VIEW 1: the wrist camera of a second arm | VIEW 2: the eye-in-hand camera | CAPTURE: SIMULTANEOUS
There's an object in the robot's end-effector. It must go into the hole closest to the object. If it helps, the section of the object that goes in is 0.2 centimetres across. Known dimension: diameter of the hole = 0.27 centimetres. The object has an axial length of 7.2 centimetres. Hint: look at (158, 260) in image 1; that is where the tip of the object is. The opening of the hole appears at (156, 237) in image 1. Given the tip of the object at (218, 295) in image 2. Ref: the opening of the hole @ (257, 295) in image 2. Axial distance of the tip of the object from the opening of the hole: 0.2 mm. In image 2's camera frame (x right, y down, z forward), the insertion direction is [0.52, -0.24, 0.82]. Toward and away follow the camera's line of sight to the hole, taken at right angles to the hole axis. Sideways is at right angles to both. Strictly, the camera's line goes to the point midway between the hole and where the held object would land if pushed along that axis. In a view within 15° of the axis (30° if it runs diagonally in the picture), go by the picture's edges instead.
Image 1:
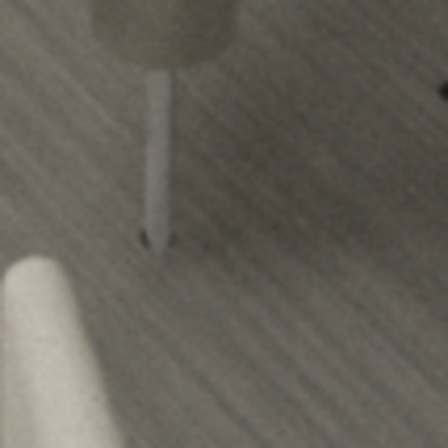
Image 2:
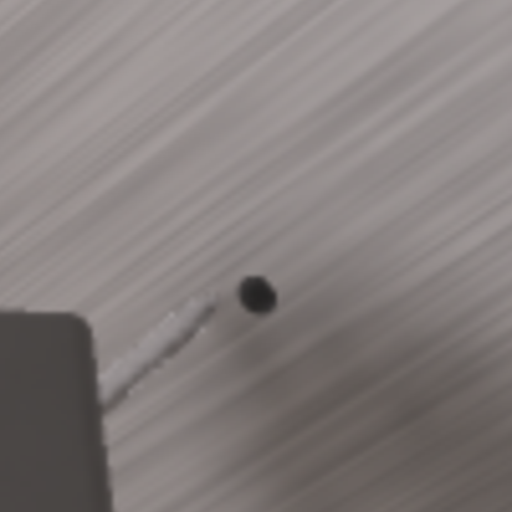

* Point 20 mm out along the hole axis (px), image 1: (151, 45)
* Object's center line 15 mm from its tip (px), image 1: (161, 124)
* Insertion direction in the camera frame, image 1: [0.09, 0.74, 0.66]
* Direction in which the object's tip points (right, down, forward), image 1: [0.06, 0.72, 0.69]
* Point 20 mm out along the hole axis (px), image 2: (109, 427)
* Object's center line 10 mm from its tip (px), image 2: (142, 361)
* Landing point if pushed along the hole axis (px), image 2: (219, 294)
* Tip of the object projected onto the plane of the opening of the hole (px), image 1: (158, 262)
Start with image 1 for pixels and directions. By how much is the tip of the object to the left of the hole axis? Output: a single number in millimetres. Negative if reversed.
-0.1
